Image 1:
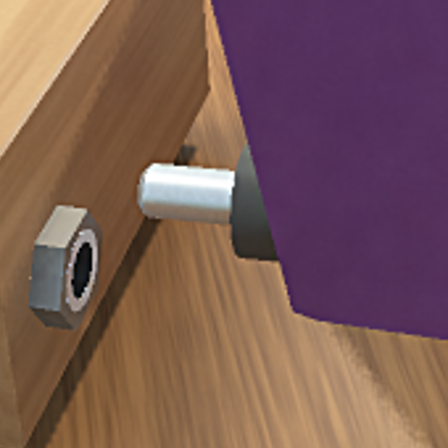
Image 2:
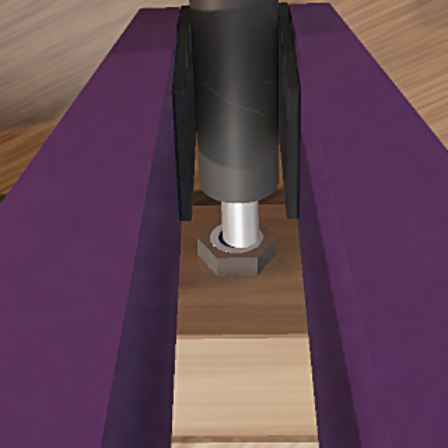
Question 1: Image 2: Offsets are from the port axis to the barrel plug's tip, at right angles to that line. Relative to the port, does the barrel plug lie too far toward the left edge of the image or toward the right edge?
It lies too far toward the right edge.
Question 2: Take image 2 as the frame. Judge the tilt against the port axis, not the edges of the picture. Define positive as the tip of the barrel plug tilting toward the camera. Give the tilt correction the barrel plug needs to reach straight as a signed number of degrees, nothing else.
2
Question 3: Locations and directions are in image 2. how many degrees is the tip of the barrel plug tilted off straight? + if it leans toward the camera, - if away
-2°
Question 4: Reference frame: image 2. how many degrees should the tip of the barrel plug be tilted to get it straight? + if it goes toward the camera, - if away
+2°
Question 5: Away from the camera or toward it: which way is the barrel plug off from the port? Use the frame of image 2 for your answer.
toward
